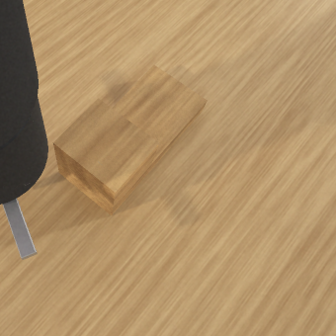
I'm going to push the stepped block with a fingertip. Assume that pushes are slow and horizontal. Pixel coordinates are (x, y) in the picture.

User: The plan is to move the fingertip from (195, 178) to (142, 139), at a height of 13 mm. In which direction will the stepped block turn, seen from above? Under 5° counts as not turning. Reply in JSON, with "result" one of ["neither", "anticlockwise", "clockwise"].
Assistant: {"result": "anticlockwise"}
